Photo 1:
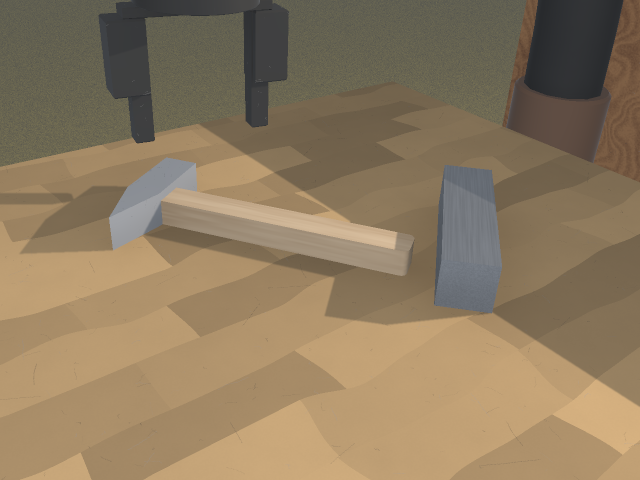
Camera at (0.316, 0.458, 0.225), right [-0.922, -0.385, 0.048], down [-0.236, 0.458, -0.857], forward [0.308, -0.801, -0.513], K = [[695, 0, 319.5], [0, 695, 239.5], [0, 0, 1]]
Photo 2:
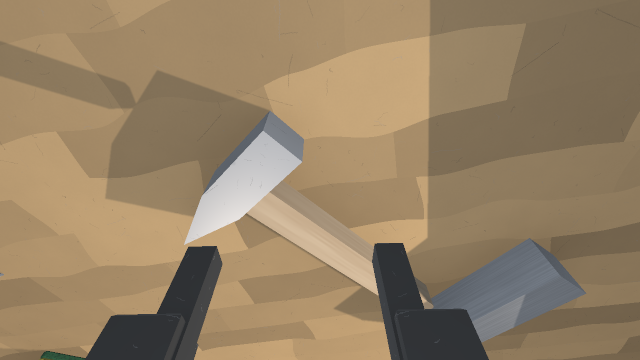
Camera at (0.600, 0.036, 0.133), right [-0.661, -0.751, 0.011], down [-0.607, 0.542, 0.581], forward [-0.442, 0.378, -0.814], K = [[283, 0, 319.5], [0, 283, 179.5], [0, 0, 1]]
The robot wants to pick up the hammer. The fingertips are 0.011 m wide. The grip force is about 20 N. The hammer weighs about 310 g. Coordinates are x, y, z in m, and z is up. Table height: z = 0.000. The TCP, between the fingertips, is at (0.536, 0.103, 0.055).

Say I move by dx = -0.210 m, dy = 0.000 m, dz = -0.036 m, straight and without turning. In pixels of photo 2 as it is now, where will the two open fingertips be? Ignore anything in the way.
(435, 342) and (509, 340)

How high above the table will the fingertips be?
0.019 m

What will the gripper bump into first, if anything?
The steel bar
